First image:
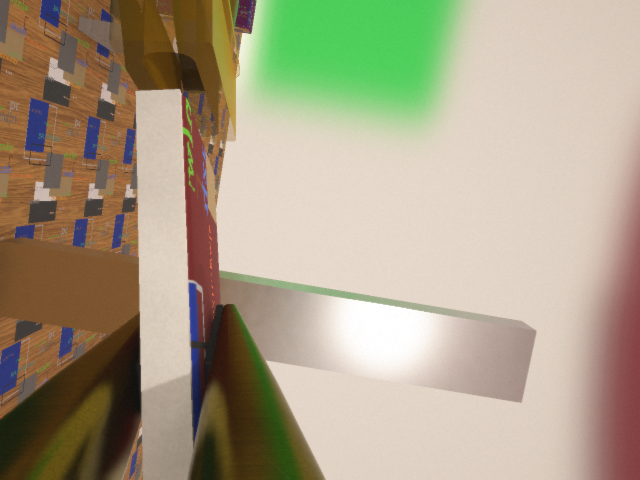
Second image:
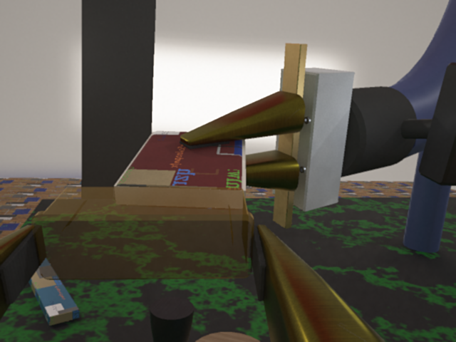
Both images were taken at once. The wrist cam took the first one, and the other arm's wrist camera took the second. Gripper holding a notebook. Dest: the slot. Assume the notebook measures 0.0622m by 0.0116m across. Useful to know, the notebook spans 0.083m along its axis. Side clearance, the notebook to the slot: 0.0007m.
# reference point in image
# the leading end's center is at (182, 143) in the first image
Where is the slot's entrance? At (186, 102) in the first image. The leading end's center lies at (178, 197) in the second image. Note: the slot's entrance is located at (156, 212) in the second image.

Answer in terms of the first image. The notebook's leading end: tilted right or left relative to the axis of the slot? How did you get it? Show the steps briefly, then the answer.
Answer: Leading end at (182, 143)
50 mm back along its center line: (188, 324)
If it were straight, that would be at (180, 325)
The difference has a component of 8.5 px right
At about 3.92 px/mm, that's 8.5 / 3.92 = 2.2 mm
Its rear end leans asin(2.2 / 50) = 3° that way, so its leading end points left
So: Left
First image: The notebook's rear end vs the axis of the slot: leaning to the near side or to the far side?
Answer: Near side
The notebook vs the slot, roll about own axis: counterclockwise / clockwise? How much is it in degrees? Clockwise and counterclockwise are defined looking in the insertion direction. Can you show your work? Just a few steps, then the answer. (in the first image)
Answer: Across its leading end, its midline runs from (162, 144) to (201, 142)
Matched to the slot, that would run from (162, 144) to (201, 142)
So it's rolled about 0°
So: 0°
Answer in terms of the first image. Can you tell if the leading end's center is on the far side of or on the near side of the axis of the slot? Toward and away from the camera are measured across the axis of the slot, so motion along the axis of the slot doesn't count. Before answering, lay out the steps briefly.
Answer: The first image: leading end at (182, 143), slot at (186, 102)
The second image: leading end at (178, 197), slot at (156, 212)
Let g be the gap along the axis, d the offset away from the first image's camera, and s the offset to the right in the first image
s ≈ -1.2 mm
In the first image it looks 11.2 mm out along the axis: 0.93 g + 0.37 d = 11.2
In the second image it looks 8.0 mm across the axis (right is positive): -0.89 d - 0.45 s = 8.0
Solving: g = 15.4 mm, d = -8.4 mm
So: Near side
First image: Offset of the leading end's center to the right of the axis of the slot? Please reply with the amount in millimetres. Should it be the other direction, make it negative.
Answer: -1.2
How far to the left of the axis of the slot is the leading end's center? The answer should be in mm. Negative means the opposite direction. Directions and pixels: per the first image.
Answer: 1.2
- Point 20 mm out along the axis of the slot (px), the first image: (186, 168)
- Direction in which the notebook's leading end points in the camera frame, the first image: [-0.09, -0.98, 0.20]
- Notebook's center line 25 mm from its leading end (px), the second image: (186, 175)
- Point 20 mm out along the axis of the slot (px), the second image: (161, 193)
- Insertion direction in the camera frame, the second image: [0.04, 0.34, -0.94]
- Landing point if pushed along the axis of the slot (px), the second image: (176, 212)
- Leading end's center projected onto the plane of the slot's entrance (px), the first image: (182, 91)
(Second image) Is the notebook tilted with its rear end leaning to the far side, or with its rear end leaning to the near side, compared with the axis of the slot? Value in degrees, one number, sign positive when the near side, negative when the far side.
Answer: 4
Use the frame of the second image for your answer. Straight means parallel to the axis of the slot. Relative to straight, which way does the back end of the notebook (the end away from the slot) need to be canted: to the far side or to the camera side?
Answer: Far side
